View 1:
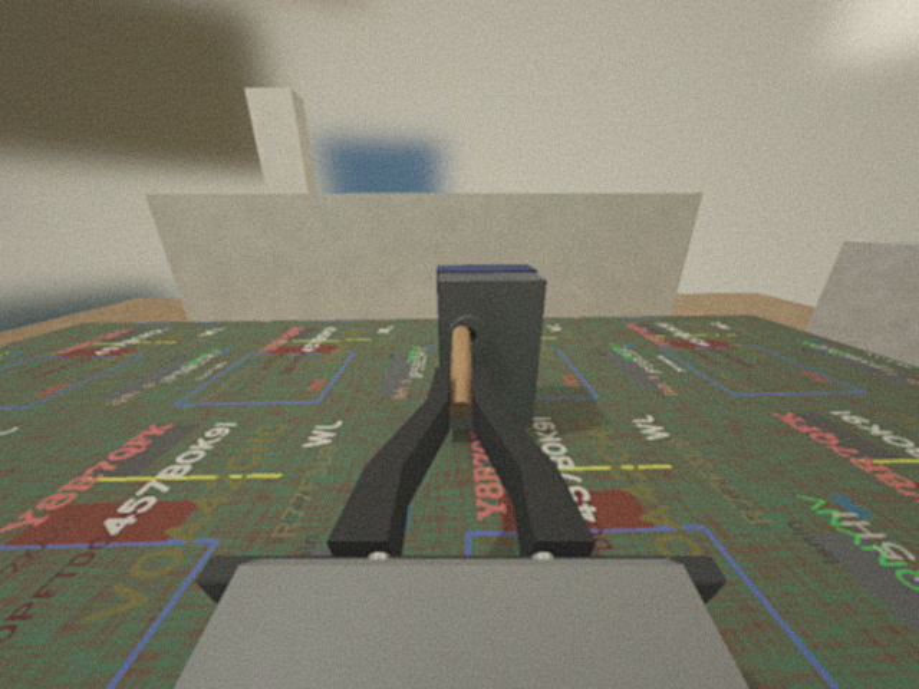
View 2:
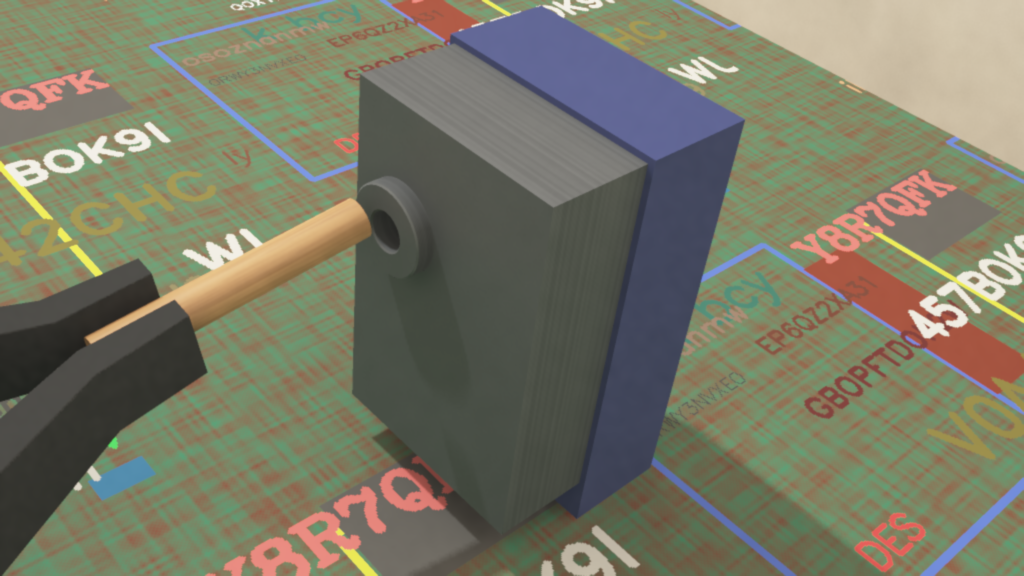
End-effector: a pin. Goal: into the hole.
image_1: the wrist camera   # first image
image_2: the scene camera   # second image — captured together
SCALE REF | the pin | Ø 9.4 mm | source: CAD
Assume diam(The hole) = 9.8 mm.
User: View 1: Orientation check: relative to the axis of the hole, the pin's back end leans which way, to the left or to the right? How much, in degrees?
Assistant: left, 4°
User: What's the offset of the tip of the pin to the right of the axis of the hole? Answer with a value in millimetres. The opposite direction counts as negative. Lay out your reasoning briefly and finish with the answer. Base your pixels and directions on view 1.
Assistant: Tip at (461, 334), hole at (468, 336)
Gap along the axis ≈ 4.0 mm
Pushed straight in, it lands at (460, 331)
Its miss has a component of 6.8 px to the left
Scale that way ≈ 1.77 px/mm
Offset = 6.8 / 1.77 = 3.8 mm
Answer: -3.8
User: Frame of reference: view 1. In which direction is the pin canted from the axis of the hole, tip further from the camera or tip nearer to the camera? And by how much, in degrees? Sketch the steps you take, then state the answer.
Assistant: Tip at (461, 334)
50 mm back along its center line: (461, 390)
If it were straight, that would be at (466, 373)
The difference has a component of 17.0 px further from the camera
At about 2.13 px/mm, that's 17.0 / 2.13 = 8.0 mm
Its back end leans asin(8.0 / 50) = 9° that way, so its tip points nearer to the camera
Answer: nearer, 9°
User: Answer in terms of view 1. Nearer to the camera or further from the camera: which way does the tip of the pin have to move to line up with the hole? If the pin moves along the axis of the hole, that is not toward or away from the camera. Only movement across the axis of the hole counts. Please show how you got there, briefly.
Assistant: View 1: tip at (461, 334), hole at (468, 336)
View 2: tip at (359, 217), hole at (385, 231)
Let g be the gap along the axis, d the offset away from view 1's camera, and s the offset to the right in view 1
s ≈ -3.9 mm
In view 1 it looks -2.0 mm out along the axis: 0.34 g + 0.94 d + 0.03 s = -2.0
In view 2 it looks 4.0 mm out along the axis: 0.86 g + 0.29 d - 0.42 s = 4.0
Solving: g = 3.9 mm, d = -3.4 mm
Answer: further
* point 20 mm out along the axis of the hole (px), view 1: (471, 349)
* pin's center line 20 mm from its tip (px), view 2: (281, 259)
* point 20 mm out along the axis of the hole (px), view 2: (310, 263)
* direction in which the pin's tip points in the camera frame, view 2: [0.77, -0.47, 0.44]
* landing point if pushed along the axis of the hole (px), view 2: (373, 211)
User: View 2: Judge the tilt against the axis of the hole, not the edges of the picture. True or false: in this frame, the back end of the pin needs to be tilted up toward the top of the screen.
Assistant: True
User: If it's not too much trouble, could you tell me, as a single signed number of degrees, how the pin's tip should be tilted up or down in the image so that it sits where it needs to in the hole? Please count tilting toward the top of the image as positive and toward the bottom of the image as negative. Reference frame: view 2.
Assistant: -5°
